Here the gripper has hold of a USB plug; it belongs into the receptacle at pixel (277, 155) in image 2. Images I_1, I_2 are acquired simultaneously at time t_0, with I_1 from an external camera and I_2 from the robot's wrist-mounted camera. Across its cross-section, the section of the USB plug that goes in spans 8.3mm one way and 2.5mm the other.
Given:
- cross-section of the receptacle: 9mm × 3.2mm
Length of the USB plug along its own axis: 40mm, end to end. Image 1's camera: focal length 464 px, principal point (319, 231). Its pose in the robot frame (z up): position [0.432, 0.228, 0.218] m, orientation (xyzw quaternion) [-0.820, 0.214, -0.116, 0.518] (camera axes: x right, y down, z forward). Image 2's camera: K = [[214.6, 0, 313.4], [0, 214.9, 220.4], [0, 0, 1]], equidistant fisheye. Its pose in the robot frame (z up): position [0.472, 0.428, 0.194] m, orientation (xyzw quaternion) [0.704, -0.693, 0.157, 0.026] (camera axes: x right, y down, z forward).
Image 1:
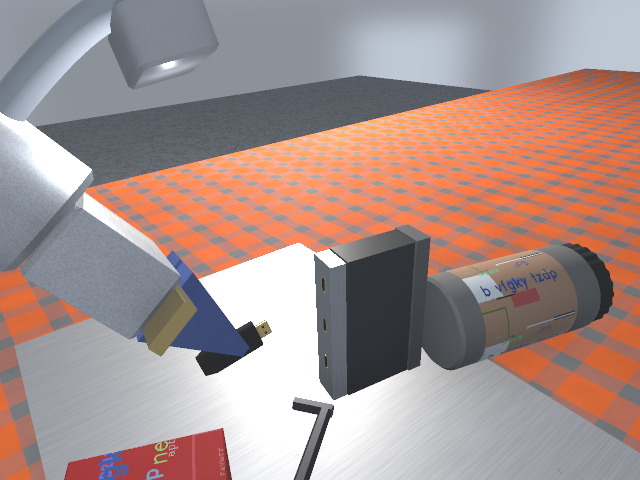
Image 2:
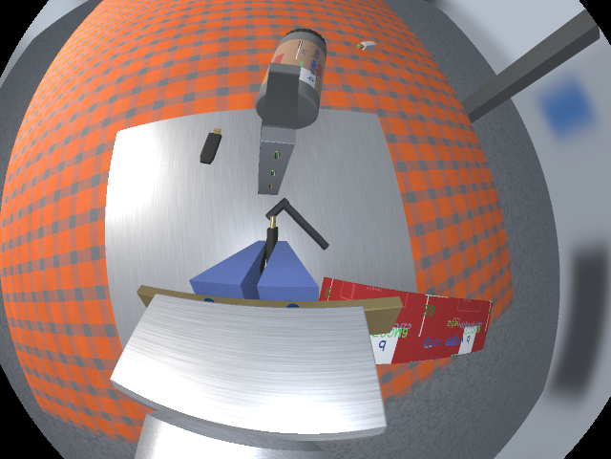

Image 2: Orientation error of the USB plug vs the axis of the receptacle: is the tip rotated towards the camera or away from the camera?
Towards
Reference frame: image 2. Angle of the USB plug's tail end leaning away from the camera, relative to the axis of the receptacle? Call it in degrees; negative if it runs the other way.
+15
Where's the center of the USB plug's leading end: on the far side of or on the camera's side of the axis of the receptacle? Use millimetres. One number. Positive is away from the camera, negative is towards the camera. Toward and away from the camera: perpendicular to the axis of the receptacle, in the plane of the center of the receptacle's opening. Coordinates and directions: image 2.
+14.4
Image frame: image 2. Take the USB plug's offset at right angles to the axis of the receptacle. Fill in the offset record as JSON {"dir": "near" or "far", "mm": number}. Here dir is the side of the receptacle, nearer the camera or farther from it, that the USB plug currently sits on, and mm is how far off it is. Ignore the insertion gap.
{"dir": "far", "mm": 14.4}
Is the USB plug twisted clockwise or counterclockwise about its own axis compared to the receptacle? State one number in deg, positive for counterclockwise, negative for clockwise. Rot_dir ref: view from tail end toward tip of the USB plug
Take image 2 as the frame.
+14
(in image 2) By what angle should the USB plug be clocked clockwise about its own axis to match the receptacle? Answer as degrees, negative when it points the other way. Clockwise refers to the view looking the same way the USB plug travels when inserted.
+14
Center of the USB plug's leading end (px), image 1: (269, 325)
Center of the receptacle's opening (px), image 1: (323, 285)
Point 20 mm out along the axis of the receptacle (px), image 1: (290, 295)
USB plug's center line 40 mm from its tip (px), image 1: (200, 366)
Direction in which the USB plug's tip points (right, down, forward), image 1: [0.84, -0.46, 0.29]
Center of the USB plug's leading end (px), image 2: (273, 216)
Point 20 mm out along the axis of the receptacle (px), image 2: (275, 187)
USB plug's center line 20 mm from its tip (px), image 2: (272, 248)
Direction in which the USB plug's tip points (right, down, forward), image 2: [0.05, -1.00, -0.07]
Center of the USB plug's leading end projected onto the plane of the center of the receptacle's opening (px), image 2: (275, 165)
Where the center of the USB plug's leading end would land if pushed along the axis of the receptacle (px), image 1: (324, 306)
